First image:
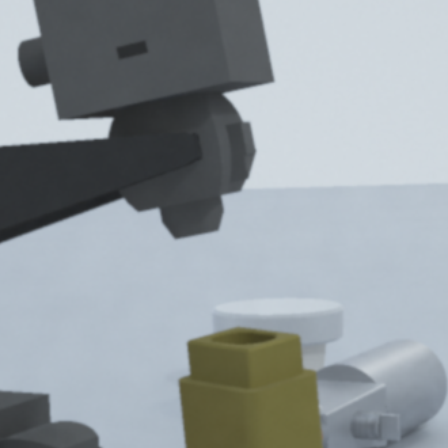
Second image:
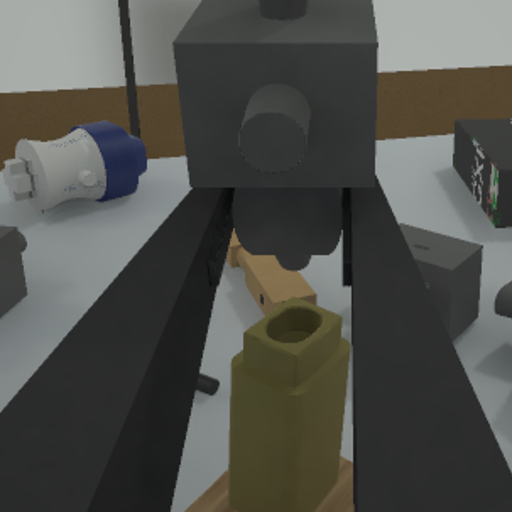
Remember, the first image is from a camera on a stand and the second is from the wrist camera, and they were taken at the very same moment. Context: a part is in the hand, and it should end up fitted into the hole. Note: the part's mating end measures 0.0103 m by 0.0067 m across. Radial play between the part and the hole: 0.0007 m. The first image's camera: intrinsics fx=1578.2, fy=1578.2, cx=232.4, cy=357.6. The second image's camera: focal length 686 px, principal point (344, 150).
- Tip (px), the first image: (196, 235)
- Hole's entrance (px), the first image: (242, 337)
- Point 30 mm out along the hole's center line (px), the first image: (224, 150)
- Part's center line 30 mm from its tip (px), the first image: (158, 48)
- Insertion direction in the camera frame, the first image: [0.10, 0.97, 0.22]
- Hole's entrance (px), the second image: (294, 323)
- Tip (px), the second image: (294, 257)
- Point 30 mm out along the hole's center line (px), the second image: (304, 169)
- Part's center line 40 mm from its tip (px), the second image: (285, 18)
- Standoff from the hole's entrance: 16.9 mm
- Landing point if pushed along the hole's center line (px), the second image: (289, 344)
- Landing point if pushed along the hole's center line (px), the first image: (207, 337)
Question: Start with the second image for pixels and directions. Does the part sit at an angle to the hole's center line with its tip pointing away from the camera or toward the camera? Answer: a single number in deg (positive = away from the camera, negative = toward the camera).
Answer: 7.3
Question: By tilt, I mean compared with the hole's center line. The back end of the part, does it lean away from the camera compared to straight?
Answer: No
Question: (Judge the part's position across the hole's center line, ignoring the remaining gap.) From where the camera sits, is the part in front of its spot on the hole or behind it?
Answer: in front
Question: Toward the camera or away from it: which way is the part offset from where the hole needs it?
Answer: Toward
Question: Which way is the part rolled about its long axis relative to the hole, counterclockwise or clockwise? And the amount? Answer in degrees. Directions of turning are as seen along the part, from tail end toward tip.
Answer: Counterclockwise, 31.4°
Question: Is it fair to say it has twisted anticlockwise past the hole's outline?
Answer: Yes
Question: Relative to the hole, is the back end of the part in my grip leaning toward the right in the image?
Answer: No
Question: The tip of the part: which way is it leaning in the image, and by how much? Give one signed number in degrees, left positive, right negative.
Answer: -4.7°
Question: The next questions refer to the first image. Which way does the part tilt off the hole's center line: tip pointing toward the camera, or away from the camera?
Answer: Toward
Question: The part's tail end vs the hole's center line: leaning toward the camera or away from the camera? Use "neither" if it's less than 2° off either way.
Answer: Away
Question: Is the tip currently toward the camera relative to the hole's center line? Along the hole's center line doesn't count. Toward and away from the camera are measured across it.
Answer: No
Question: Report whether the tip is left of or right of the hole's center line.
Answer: Left
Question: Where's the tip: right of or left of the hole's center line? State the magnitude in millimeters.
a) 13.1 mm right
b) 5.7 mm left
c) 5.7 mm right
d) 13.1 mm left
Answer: b
